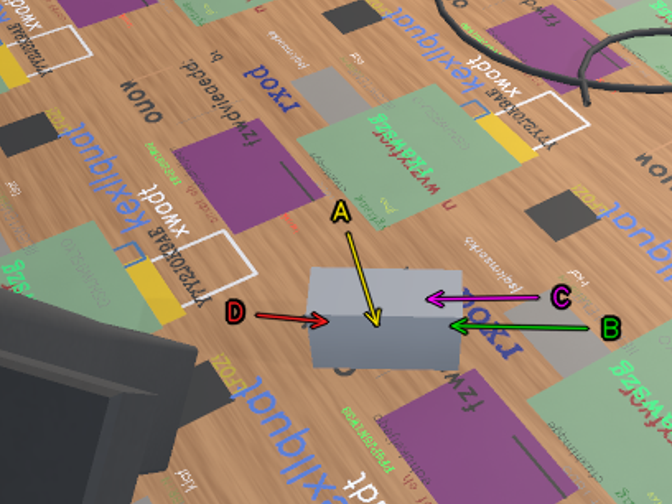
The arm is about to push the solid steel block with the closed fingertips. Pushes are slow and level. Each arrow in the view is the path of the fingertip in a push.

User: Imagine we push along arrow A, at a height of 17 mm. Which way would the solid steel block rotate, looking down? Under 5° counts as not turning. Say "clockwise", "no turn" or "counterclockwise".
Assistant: counterclockwise
